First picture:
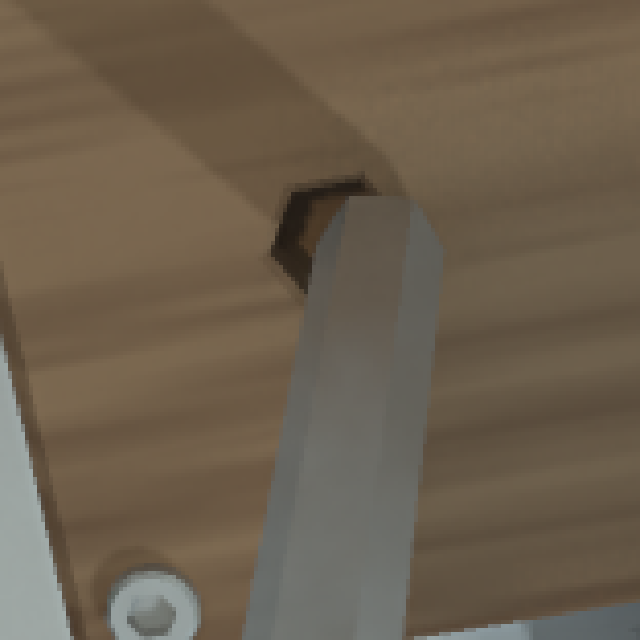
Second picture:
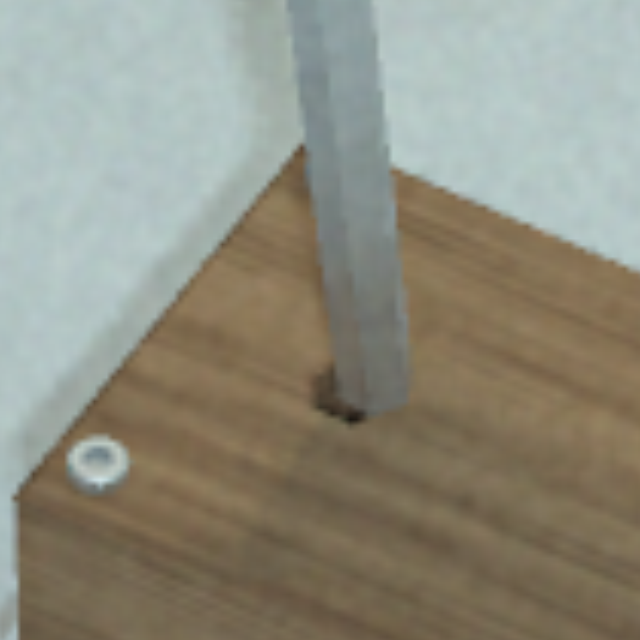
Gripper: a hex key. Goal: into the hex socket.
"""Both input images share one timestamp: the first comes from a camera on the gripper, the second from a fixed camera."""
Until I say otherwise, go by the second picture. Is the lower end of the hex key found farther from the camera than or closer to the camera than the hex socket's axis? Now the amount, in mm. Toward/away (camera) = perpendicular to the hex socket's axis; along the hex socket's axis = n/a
1.1 mm closer
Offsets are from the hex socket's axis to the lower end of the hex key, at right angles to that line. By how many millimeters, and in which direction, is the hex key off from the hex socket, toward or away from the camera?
1.1 mm toward the camera
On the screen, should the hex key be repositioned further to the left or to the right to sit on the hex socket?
It should be repositioned further to the left.
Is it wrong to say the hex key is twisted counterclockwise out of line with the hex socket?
Yes
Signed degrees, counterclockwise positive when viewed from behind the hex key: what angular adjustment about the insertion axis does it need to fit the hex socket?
+11
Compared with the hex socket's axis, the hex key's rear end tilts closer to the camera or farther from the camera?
Closer
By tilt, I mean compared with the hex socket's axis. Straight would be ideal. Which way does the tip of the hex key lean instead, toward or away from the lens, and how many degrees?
Away from the lens, 2°
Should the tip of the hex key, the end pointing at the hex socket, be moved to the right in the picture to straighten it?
No
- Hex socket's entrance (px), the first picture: [335, 244]
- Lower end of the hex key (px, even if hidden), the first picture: [380, 244]
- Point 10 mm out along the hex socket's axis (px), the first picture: [335, 299]
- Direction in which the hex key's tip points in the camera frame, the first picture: [0.08, -0.51, 0.85]
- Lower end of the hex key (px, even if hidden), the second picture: [376, 389]
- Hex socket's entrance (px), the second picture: [351, 389]
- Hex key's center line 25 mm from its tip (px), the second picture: [355, 213]
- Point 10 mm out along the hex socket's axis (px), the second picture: [355, 318]
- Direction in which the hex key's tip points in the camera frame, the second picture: [-0.03, 0.61, 0.79]
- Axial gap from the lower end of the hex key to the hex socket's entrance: 1.6 mm
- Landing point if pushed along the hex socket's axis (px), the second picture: [376, 399]
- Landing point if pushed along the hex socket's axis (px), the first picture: [380, 236]
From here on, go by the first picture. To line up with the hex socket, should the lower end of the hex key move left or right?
Left
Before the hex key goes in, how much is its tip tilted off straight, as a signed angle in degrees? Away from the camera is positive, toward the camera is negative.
-6°
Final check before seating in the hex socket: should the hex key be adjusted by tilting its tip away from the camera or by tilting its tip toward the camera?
It should be adjusted by tilting its tip 6° away from the camera.
